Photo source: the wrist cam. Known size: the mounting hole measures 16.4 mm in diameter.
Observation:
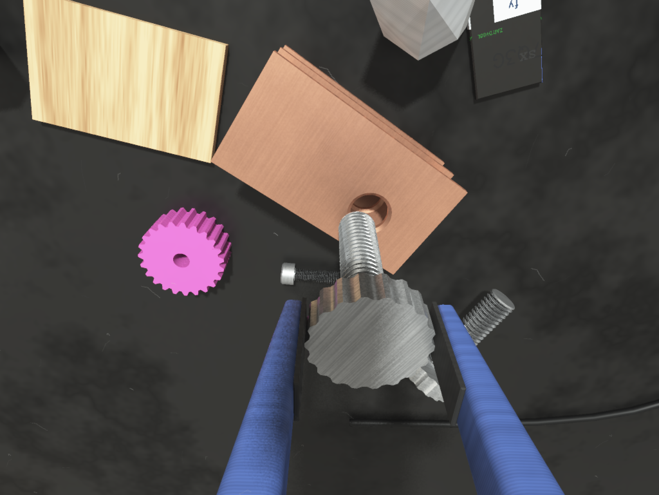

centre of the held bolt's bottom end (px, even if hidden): (356, 226)
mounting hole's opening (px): (369, 213)
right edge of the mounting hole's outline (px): (388, 210)
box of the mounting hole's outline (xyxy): [350, 196, 388, 230]
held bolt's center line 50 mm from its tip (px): (365, 304)
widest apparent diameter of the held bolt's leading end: 33 px
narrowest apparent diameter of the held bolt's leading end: 28 px
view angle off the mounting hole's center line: 24.8°
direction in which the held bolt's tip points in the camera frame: [0.00, -0.54, 0.84]
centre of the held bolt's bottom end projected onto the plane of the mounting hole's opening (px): (356, 224)

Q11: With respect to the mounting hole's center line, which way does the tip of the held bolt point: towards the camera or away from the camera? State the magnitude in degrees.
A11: towards, 5.0°

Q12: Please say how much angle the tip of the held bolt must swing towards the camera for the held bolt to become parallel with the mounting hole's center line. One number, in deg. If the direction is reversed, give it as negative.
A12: -5.0

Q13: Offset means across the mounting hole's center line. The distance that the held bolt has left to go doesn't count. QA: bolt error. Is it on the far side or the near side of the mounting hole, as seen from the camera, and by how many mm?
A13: Far side, 3.9 mm

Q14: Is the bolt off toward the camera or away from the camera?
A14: away from the camera

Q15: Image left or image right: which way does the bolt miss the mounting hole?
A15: Image left

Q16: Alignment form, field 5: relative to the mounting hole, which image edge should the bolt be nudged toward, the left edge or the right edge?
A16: Right edge
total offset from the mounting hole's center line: 7.4 mm
